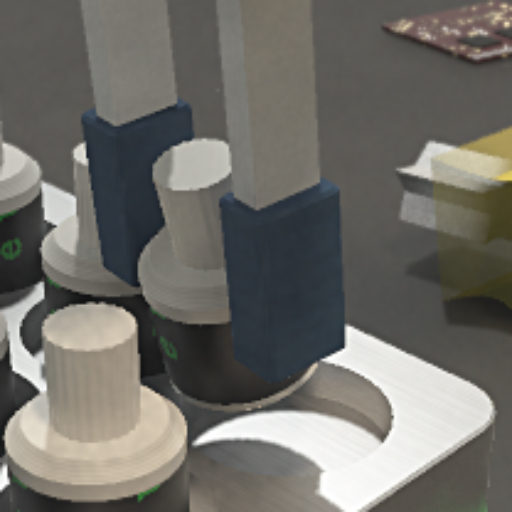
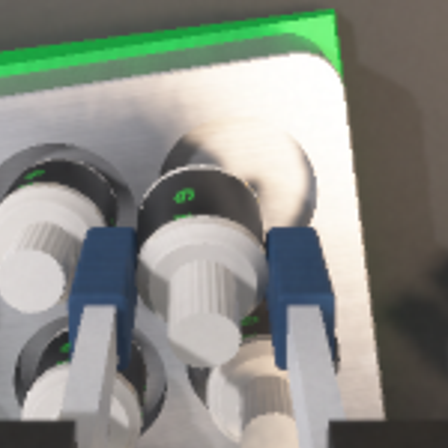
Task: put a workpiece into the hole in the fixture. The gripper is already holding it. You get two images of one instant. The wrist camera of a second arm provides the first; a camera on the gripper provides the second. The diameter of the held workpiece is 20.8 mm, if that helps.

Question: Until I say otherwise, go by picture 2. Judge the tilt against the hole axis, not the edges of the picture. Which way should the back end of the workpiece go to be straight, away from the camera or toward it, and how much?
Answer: Toward the camera, 15 degrees.
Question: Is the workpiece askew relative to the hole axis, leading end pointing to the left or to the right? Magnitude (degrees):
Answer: Left, 1°
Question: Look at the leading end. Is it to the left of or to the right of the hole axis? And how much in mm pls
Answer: Left, 6.7 mm
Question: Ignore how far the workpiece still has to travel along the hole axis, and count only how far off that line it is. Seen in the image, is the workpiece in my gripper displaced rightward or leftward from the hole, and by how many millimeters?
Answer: Leftward, 6.7 mm
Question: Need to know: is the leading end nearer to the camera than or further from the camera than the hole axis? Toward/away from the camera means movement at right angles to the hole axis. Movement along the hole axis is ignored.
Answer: Further
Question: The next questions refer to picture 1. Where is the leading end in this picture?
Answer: (247, 367)
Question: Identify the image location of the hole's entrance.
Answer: (286, 413)
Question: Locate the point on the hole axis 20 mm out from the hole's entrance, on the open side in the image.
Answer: (288, 280)
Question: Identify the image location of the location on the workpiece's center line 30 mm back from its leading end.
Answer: (200, 185)
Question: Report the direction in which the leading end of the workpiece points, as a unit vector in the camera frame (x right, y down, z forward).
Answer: [0.13, 0.71, 0.69]
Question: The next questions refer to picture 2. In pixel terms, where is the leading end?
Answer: (200, 210)
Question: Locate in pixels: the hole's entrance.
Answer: (237, 194)
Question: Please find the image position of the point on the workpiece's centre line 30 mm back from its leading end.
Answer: (204, 326)
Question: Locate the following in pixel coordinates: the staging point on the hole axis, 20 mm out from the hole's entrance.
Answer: (241, 233)
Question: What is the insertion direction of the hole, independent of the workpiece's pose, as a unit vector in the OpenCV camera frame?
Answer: [0.00, -0.22, 0.98]
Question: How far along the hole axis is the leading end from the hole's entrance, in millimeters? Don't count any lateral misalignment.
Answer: 4.5 mm
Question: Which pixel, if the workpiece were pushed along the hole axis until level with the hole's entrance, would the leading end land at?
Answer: (200, 201)
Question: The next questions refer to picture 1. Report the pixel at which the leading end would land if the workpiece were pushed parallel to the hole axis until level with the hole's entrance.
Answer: (247, 395)
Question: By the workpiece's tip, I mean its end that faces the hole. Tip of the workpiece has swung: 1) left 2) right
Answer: 2
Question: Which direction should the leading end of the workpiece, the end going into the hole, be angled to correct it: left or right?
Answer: left
